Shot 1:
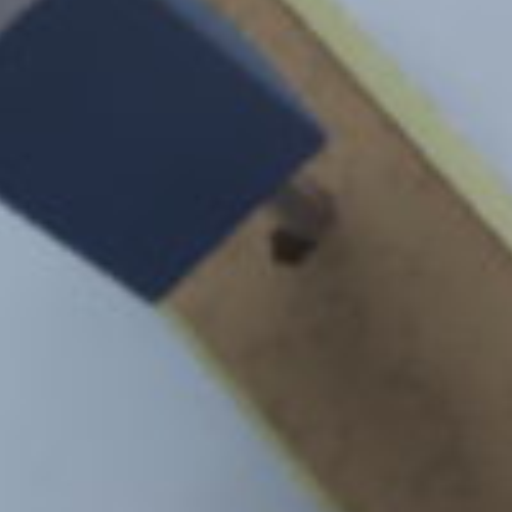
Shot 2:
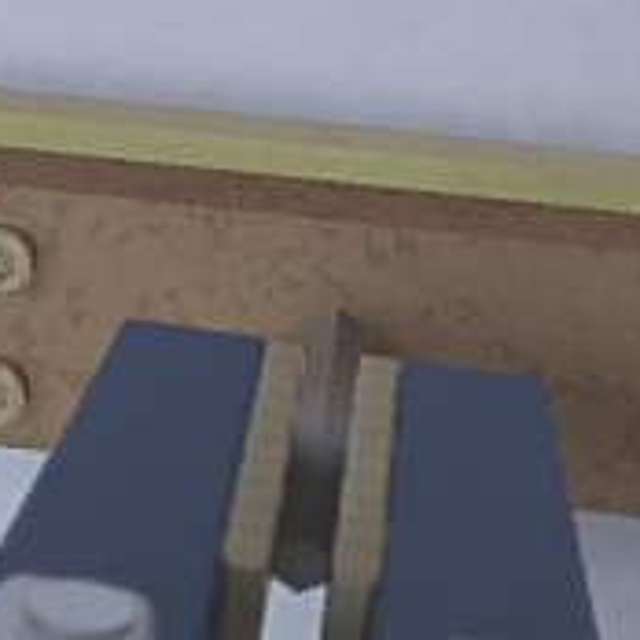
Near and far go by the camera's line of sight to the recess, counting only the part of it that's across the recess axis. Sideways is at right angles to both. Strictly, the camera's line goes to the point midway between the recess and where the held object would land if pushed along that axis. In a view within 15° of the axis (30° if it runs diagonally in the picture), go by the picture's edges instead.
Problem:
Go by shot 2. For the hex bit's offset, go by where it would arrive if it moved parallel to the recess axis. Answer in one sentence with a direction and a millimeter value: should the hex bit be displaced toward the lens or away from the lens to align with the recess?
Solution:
It should be displaced 2 mm away from the lens.

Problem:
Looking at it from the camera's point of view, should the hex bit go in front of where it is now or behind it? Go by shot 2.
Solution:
behind
